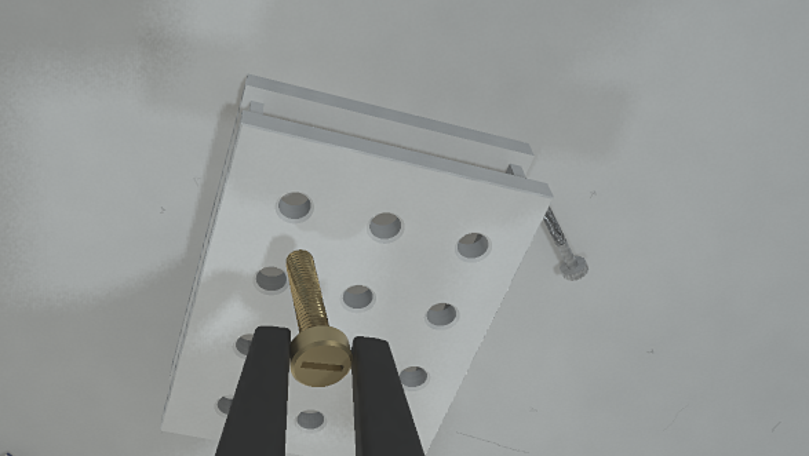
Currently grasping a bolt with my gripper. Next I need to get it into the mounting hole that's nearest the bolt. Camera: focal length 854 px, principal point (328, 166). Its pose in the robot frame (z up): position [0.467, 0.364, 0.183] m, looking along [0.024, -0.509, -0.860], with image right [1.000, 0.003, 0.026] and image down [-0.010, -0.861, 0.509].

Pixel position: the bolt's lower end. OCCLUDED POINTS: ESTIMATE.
(299, 260)
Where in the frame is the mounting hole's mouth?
(294, 207)
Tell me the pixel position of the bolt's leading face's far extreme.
(299, 271)
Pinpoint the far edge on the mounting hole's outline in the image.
(294, 220)
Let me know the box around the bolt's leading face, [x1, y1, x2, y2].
[285, 249, 312, 271]
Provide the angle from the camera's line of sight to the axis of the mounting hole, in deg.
33°
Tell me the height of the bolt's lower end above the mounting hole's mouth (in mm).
14.1 mm
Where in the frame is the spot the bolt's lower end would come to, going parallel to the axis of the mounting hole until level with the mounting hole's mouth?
(299, 222)
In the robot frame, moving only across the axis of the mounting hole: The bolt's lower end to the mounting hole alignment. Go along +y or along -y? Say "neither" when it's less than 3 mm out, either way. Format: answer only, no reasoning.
+y
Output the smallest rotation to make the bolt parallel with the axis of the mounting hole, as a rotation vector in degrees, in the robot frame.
[-1, -8, 0]
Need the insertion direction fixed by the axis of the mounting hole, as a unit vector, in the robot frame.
[0.00, 0.00, -1.00]
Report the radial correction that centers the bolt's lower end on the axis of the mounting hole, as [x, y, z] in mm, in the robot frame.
[-1.0, 3.9, 0.0]
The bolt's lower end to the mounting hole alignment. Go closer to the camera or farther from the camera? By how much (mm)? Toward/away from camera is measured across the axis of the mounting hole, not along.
Closer, 3.9 mm
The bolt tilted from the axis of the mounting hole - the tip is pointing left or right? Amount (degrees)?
Left, 8°
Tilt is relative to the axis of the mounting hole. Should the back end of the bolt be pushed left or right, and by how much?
Left, 8°
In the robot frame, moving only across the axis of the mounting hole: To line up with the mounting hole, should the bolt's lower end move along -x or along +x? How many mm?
-x, 1.0 mm
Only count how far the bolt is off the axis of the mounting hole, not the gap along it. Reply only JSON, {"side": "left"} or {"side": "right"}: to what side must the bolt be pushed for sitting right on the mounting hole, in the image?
{"side": "left"}
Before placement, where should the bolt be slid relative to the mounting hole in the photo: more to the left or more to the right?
It should be slid more to the left.
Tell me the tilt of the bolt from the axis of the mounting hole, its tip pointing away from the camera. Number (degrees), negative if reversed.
-1
